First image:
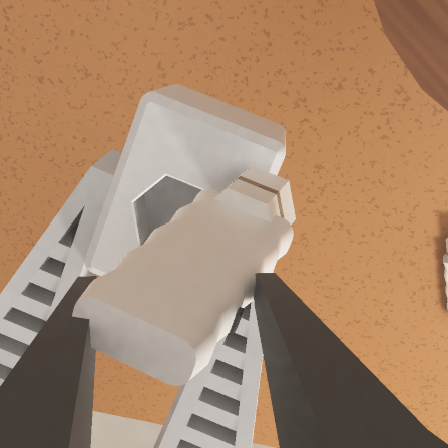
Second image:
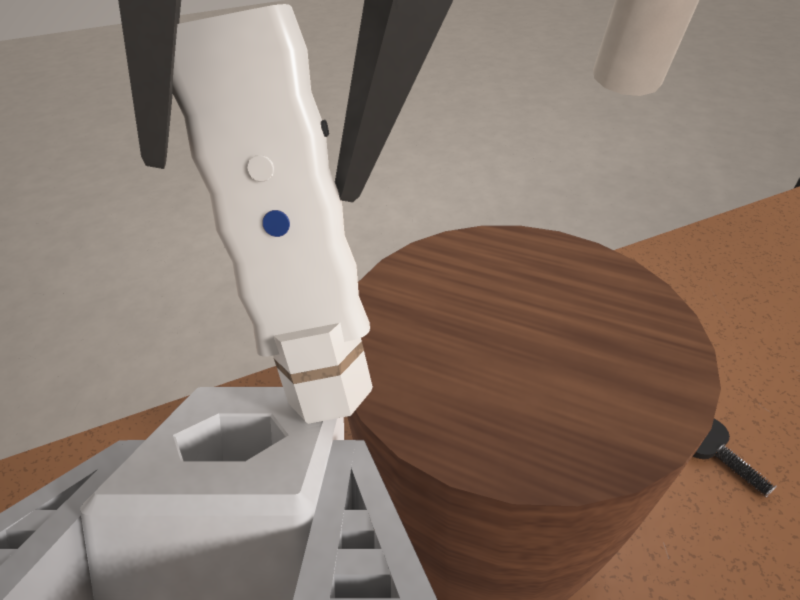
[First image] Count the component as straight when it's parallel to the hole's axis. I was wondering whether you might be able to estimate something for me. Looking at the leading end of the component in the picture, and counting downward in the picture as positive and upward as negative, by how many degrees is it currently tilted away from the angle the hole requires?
-7°
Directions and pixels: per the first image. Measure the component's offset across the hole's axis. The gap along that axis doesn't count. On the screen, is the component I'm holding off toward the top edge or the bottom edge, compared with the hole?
top
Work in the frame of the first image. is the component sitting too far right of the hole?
yes
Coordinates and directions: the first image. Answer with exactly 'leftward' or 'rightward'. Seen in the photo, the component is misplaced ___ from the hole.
rightward
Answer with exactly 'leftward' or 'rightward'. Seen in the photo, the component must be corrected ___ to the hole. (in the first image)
leftward
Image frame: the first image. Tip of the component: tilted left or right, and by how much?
Right by 13°
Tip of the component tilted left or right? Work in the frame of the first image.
Right
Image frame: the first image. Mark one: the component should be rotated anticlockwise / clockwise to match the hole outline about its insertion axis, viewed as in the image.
clockwise
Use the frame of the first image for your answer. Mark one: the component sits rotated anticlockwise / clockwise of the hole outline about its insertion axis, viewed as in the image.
anticlockwise
